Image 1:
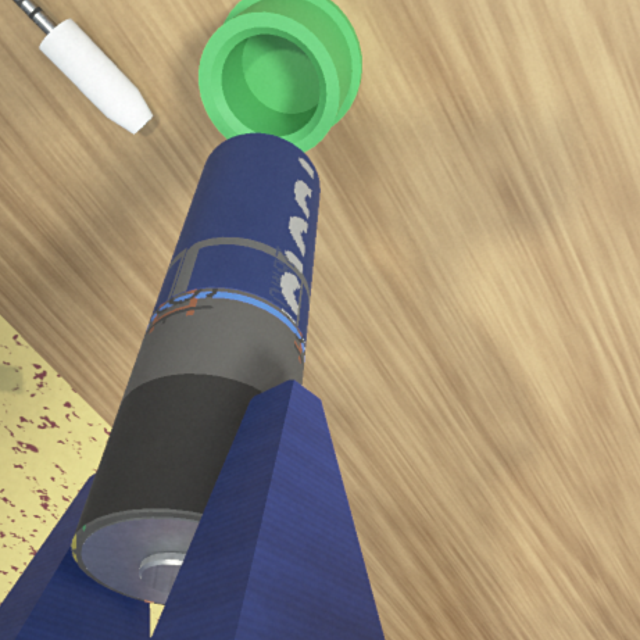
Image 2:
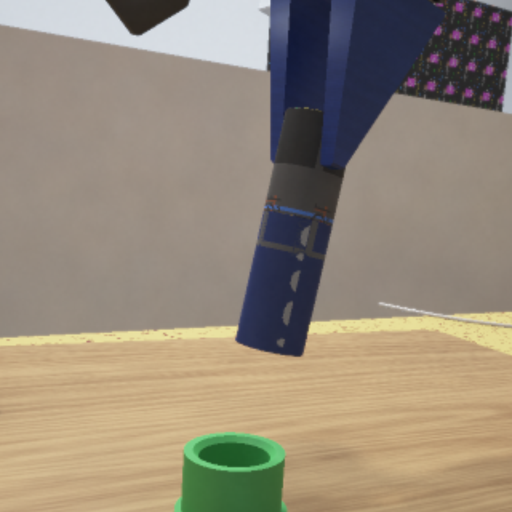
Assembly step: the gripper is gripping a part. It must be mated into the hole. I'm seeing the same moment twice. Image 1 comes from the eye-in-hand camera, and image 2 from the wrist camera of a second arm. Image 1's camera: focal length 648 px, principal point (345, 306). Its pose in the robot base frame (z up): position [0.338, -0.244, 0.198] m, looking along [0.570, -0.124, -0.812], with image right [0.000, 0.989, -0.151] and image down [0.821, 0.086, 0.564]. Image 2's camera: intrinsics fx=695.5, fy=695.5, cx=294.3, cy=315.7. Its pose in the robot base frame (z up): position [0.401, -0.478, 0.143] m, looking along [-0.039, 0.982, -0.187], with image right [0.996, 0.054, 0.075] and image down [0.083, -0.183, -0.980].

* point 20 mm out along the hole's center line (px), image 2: (238, 386)
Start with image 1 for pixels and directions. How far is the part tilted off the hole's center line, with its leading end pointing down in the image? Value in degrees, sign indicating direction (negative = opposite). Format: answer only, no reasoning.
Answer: -8
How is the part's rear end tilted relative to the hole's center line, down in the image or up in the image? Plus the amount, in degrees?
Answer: down, 8°
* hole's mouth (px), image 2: (234, 450)
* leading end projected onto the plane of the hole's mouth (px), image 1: (298, 127)
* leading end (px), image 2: (268, 348)
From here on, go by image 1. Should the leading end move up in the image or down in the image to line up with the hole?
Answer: up
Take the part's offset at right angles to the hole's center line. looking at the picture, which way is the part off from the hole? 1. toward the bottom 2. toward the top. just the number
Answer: 1
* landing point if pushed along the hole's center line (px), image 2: (262, 445)
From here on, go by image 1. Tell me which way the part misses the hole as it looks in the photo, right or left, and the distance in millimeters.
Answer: Right, 6 millimeters
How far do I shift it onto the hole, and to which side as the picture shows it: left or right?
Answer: 6 mm to the left
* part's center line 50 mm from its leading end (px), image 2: (305, 185)
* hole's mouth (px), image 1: (268, 90)
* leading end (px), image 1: (261, 185)
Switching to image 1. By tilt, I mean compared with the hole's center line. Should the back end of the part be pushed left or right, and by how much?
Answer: Left, 7°
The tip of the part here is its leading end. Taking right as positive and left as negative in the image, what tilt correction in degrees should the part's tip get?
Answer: 7°
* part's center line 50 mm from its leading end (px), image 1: (213, 407)
